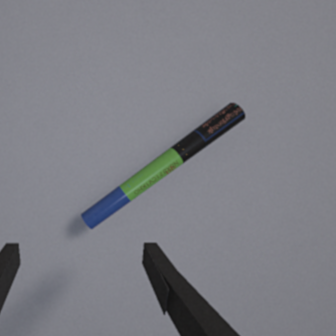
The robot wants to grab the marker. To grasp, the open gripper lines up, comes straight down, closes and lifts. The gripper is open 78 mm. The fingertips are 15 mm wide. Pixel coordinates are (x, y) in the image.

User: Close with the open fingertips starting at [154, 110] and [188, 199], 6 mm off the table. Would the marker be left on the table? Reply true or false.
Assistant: false
